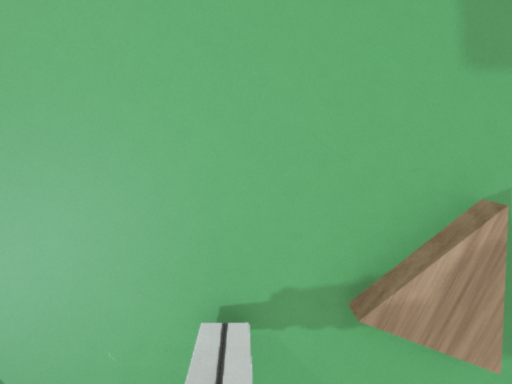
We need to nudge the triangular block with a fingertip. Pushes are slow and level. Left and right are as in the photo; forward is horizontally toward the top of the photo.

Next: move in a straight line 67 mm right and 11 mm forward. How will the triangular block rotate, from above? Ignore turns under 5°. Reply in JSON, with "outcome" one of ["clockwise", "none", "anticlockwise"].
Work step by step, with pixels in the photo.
The push goes from (225, 332) to (398, 303).
In the photo, it goes mostly right.
The center of mass is at (444, 294).
The push's line passes through the center of mass.
Pushing right, through the center of mass, slides it with almost no turn.
Answer: {"outcome": "none"}

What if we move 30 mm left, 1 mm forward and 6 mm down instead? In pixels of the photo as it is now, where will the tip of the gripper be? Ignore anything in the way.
(151, 322)
